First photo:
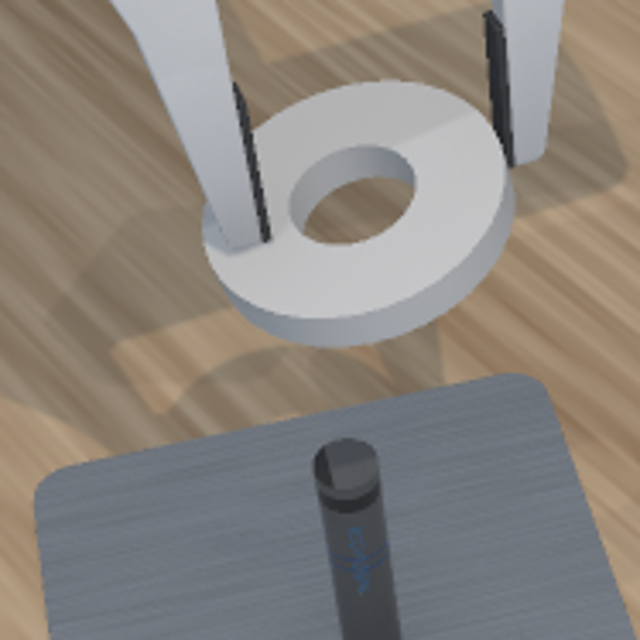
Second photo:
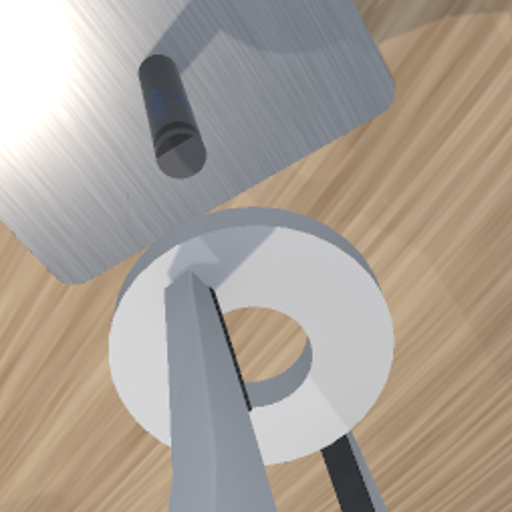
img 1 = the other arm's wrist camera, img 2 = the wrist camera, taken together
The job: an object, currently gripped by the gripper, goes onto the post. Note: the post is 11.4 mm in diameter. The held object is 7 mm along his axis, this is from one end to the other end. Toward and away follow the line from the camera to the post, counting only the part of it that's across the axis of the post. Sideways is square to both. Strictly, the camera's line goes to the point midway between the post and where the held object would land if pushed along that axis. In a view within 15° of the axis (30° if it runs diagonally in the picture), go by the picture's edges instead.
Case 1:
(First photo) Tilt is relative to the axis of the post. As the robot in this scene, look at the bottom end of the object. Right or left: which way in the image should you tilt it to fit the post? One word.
left
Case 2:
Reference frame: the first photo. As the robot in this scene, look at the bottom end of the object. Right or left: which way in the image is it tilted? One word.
right
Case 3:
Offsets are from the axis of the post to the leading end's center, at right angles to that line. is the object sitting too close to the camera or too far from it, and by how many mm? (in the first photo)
too far from the camera, 2.3 mm
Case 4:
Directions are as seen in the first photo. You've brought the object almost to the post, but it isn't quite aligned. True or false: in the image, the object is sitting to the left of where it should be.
False
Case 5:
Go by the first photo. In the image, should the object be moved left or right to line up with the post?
Left
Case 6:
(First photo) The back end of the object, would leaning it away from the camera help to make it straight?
Yes
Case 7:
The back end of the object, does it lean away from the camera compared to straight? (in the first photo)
No
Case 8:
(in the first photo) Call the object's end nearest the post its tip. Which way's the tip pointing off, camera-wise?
Away from the camera.
